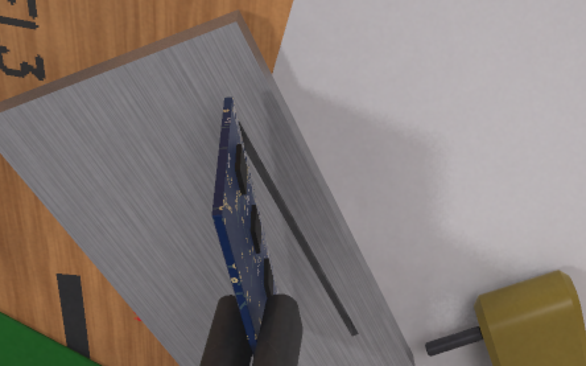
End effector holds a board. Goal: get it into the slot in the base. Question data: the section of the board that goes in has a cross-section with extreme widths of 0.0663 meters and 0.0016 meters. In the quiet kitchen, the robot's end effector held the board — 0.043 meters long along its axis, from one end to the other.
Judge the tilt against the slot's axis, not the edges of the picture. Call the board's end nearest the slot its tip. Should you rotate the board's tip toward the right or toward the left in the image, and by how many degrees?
Toward the right, 2°
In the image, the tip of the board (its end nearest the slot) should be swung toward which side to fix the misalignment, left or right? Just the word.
right
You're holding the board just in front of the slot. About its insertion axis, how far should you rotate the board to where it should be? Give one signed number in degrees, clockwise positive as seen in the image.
-17°
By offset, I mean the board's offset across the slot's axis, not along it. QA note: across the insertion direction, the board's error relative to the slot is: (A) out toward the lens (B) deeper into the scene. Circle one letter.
A
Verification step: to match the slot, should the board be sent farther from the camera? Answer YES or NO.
YES
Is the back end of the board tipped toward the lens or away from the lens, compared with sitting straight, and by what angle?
Away from the lens, 3°
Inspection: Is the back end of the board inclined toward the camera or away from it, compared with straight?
The back end is inclined 3° away from the camera.
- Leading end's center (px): (261,232)
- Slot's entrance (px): (302,242)
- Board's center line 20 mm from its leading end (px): (259,285)
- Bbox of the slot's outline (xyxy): [232, 124, 357, 334]
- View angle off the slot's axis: 32°
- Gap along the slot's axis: 7.7 mm
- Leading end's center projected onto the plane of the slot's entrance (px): (262,216)
